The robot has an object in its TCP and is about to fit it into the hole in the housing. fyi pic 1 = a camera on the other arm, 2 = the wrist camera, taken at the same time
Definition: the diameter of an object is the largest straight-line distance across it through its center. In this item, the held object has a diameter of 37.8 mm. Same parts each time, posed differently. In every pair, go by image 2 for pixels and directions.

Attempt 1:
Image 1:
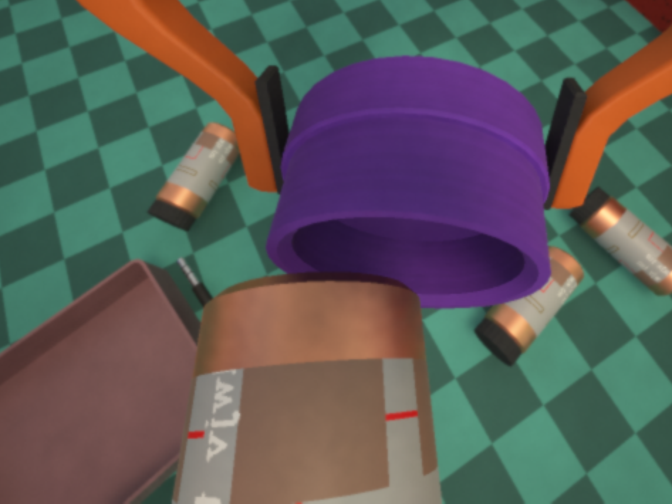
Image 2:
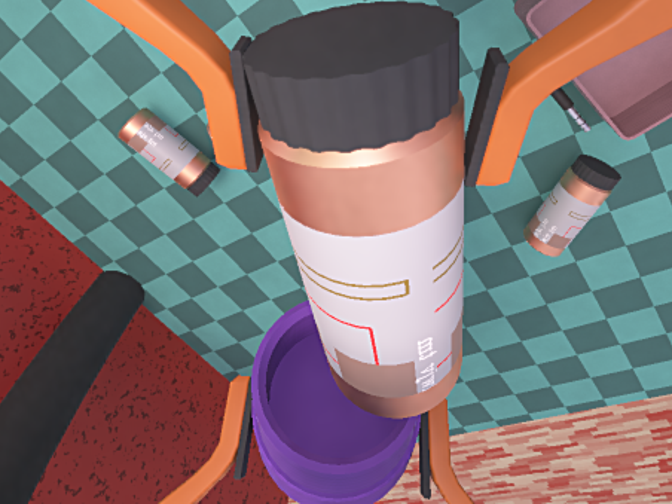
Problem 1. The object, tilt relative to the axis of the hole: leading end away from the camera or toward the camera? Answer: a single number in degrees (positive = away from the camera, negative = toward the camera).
-2

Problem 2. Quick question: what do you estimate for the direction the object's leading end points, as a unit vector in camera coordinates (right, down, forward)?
[0.16, 0.83, 0.54]

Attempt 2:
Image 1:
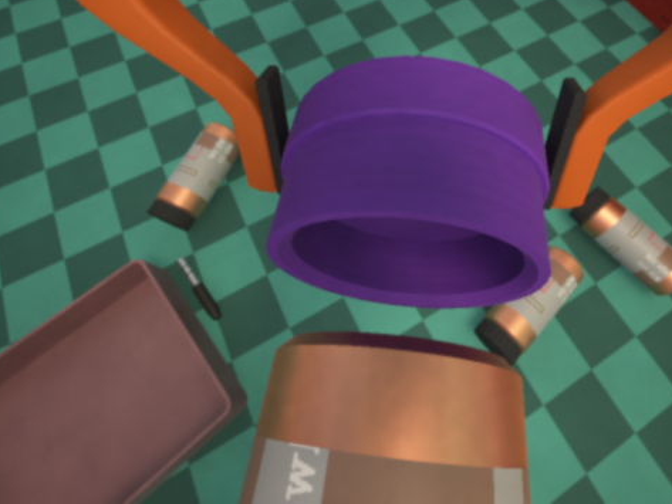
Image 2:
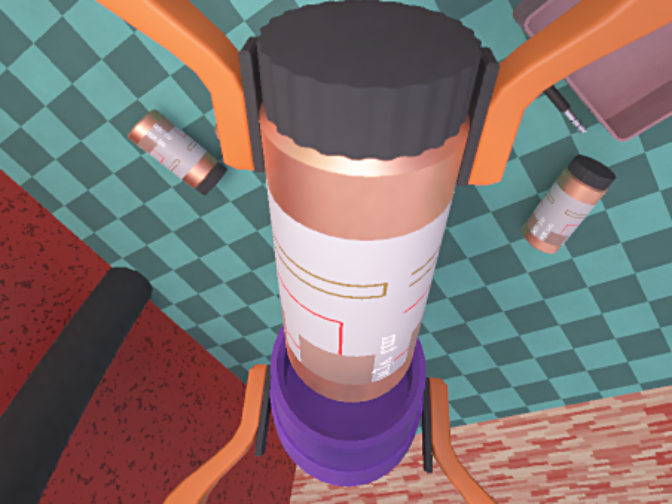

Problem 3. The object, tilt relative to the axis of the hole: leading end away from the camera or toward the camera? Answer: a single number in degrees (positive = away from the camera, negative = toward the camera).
0

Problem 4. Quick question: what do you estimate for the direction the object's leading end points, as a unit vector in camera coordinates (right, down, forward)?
[-0.01, 0.80, 0.60]
